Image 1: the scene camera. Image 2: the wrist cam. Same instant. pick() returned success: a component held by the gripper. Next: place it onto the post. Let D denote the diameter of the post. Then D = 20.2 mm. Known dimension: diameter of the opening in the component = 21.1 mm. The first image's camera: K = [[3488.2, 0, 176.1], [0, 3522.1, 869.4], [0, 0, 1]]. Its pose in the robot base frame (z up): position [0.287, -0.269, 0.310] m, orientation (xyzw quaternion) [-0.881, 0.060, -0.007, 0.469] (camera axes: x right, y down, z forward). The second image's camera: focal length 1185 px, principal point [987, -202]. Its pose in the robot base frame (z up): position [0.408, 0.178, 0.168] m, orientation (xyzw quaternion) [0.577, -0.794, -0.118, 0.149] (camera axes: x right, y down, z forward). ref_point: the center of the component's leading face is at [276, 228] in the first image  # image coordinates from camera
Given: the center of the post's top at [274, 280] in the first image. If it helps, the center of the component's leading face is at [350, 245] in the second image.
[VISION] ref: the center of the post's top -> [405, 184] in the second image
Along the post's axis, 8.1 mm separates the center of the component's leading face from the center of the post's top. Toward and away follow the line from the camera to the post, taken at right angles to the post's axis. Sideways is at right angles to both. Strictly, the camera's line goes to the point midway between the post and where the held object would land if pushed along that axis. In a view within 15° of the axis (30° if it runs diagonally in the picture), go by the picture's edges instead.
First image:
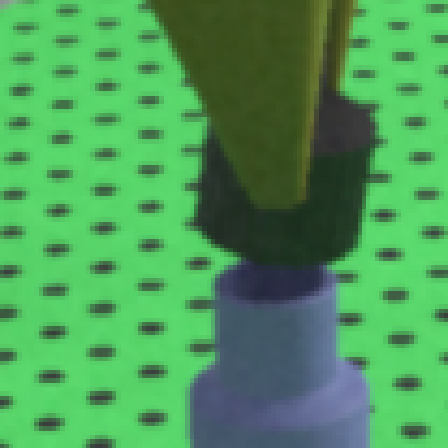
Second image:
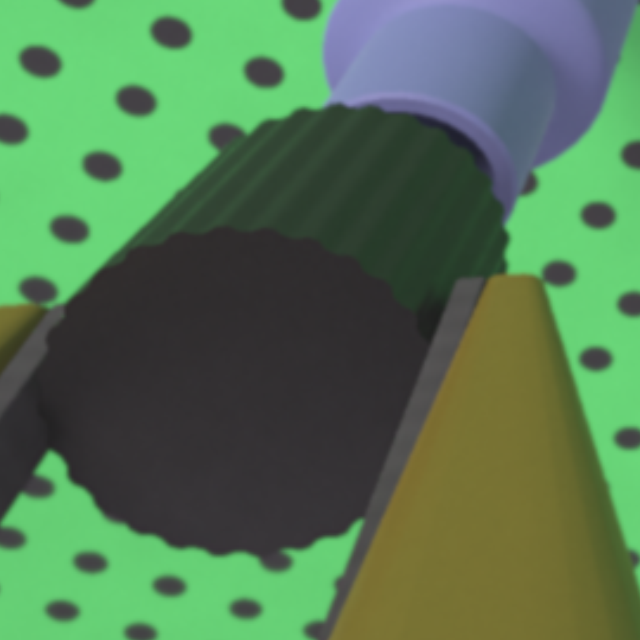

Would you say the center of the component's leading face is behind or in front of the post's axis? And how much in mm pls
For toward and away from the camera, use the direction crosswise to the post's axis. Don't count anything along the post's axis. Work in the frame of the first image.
behind, 2 mm
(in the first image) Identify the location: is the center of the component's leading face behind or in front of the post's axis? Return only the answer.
behind
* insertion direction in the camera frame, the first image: [0.04, 0.83, 0.56]
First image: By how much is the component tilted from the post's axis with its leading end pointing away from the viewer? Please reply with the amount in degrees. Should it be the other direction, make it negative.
3
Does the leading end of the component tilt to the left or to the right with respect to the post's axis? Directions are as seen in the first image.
left
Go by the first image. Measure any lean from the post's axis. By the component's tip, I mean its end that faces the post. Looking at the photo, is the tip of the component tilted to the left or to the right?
To the left.
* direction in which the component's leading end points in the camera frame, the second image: [-0.12, -0.20, 0.97]
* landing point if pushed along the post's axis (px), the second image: [384, 184]
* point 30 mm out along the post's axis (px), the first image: [269, 101]
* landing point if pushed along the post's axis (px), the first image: [278, 275]
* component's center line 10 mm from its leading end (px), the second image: [299, 316]
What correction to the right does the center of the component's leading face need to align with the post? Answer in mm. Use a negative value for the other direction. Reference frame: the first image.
-1
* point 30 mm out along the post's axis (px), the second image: [253, 467]
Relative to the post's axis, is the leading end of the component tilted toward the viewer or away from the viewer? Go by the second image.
away
